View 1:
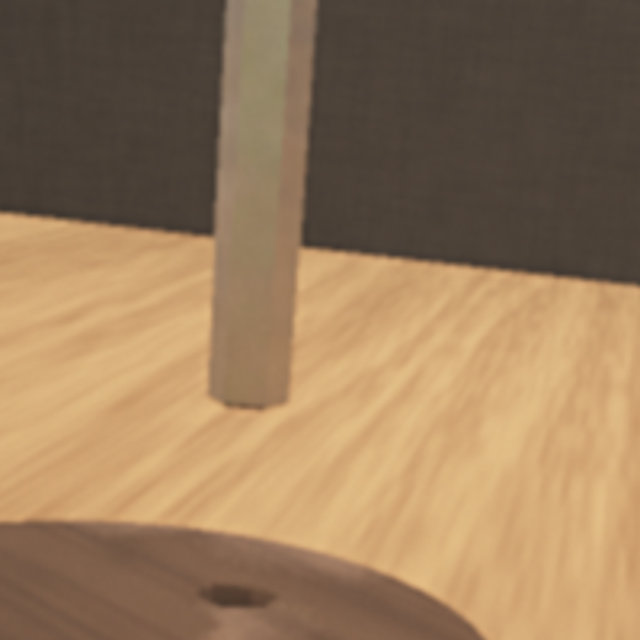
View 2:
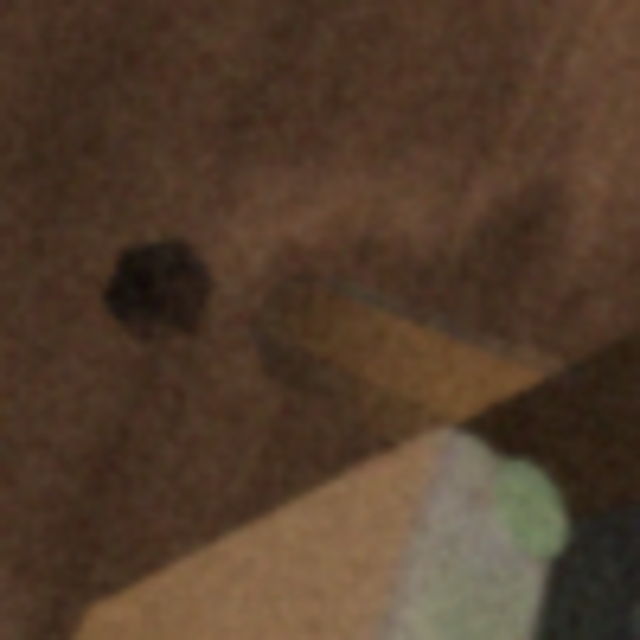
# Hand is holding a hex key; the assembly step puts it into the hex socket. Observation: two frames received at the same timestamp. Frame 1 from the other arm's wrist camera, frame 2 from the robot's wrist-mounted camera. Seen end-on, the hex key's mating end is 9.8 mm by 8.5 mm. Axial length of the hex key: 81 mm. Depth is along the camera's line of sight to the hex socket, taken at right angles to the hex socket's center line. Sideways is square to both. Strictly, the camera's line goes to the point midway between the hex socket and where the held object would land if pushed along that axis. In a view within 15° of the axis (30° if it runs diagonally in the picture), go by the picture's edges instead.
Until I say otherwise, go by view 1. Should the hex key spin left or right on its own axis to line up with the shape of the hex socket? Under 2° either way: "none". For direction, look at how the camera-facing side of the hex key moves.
right

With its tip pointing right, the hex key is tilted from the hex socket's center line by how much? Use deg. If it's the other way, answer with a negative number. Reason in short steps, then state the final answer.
Tip at (247, 403)
30 mm back along its center line: (263, 141)
If it were straight, that would be at (266, 141)
The difference has a component of 2.9 px left
At about 8.9 px/mm, that's 2.9 / 8.9 = 0.3 mm
Its rear end leans asin(0.3 / 30) = 1° that way, so its tip points right
Answer: +1

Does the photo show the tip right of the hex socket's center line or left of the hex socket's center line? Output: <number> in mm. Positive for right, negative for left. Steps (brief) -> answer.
Tip at (247, 403), hex socket at (236, 594)
Gap along the axis ≈ 25.1 mm
Pushed straight in, it lands at (233, 601)
Its miss has a component of 2.5 px left
Scale that way ≈ 8.01 px/mm
Offset = 2.5 / 8.01 = 0.3 mm
Answer: -0.3

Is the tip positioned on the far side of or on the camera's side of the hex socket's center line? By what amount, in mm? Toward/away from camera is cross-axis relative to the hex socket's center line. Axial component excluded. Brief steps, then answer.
View 1: tip at (247, 403), hex socket at (236, 594)
View 2: tip at (302, 325), hex socket at (160, 292)
Let g be the gap along the axis, d the offset away from view 1's camera, and s the offset to the right in view 1
s ≈ -0.3 mm
In view 1 it looks 22.8 mm out along the axis: 0.94 g + 0.33 d = 22.8
In view 2 it looks -2.0 mm across the axis (down is positive): 0.8 d - 0.61 s = -2.0
Solving: g = 25.2 mm, d = -2.7 mm
Answer: 2.7 mm to the camera's side

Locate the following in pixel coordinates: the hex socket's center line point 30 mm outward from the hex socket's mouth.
(253, 358)

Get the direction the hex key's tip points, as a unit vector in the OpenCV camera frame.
[-0.08, 0.95, 0.31]

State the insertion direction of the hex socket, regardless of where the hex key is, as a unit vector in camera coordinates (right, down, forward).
[-0.09, 0.94, 0.32]

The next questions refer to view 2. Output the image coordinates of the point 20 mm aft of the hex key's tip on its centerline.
(410, 373)

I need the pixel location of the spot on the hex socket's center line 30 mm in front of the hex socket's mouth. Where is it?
(296, 349)

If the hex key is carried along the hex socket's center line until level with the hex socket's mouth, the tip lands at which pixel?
(189, 280)

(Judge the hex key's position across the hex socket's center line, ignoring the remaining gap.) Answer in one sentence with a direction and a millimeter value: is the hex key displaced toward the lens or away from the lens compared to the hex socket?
It is displaced 1.9 mm away from the lens.

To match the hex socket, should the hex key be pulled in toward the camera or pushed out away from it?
Pulled in
